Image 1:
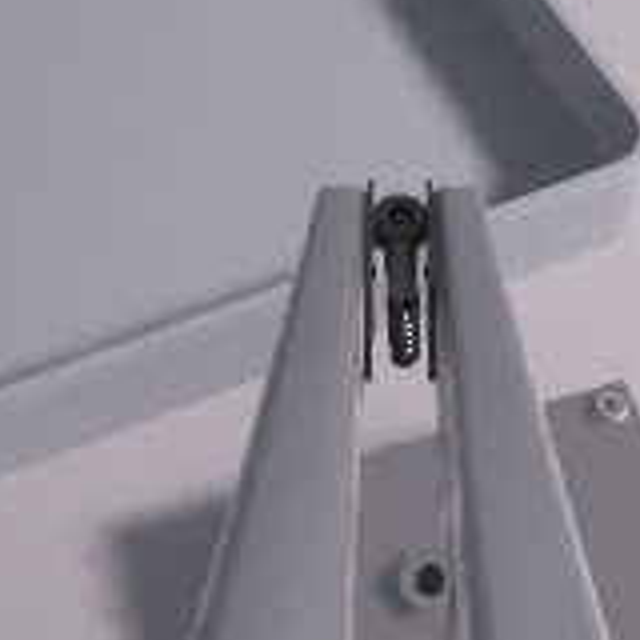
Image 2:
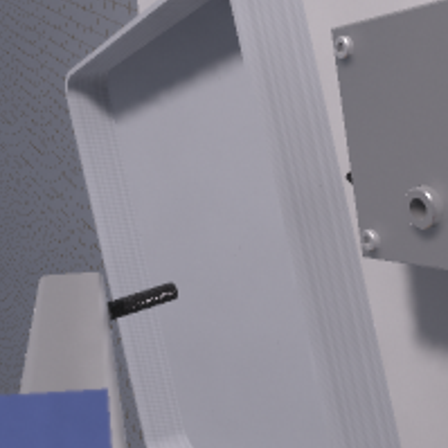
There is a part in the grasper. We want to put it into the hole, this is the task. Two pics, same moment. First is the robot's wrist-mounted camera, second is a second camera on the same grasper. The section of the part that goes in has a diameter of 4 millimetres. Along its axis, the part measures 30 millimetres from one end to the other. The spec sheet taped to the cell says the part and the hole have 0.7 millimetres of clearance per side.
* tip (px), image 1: (404, 355)
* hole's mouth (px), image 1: (429, 579)
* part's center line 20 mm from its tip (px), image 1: (401, 266)
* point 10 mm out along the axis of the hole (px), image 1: (430, 551)
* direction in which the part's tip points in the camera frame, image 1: [0.02, 0.66, 0.75]
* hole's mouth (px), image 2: (418, 208)
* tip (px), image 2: (173, 290)
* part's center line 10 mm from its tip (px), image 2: (132, 303)
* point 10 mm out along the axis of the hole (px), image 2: (383, 218)
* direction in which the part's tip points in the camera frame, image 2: [0.91, -0.25, 0.34]
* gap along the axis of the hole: 64.8 mm
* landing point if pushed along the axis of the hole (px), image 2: (416, 224)
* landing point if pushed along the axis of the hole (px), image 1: (403, 580)
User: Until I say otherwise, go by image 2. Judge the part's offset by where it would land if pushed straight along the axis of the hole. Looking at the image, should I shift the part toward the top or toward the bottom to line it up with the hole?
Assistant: Shift it toward the top of the image.
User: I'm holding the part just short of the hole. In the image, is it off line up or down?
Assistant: down
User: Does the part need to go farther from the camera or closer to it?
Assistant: Closer to the camera, by 2.1 mm.
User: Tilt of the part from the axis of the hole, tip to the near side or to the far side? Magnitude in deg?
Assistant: 2 degrees to the far side
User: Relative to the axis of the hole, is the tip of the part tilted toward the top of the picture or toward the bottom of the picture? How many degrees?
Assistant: 2 degrees up
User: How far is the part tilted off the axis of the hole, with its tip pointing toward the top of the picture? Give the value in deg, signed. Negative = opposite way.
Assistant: 2
